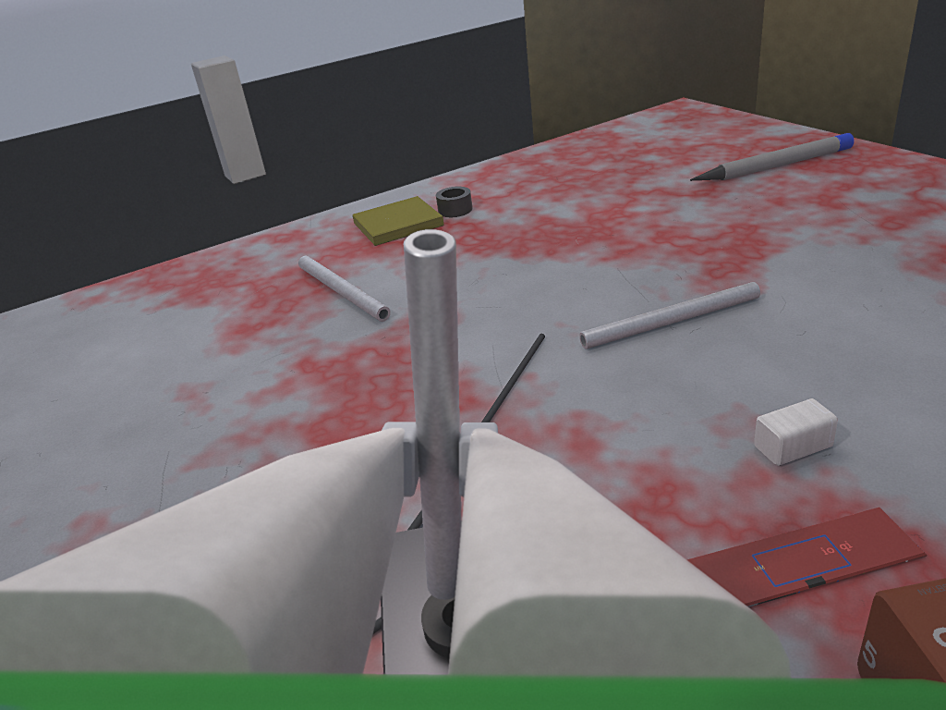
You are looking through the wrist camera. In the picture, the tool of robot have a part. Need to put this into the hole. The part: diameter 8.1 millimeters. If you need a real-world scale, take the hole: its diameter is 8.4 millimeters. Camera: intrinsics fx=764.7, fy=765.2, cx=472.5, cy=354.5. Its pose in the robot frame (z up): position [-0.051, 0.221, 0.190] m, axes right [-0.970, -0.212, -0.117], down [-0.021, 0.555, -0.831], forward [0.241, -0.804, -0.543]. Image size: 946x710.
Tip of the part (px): (444, 584)
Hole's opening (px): (460, 613)
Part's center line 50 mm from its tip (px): (437, 425)
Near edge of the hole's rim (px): (463, 627)
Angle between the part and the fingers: 59°
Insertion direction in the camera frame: [0.12, 0.83, 0.54]
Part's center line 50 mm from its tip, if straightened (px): (409, 409)
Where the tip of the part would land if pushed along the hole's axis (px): (449, 606)
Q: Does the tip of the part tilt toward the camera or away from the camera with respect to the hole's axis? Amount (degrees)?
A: Away, 7°
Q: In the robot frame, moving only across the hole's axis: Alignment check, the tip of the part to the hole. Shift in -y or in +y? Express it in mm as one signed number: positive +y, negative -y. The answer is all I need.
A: 1.5
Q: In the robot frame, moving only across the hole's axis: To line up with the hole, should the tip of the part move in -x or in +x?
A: -x
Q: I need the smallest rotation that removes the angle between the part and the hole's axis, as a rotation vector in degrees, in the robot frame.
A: [4, 8, 0]
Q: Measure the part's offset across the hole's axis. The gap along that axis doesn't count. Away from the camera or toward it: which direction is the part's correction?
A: Toward the camera.
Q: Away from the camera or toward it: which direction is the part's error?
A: Away from the camera.
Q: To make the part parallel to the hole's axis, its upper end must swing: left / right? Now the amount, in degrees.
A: Left, 5°
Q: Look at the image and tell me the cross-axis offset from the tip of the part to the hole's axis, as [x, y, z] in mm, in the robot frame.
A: [-2.9, 1.5, 0.0]
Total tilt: 9°
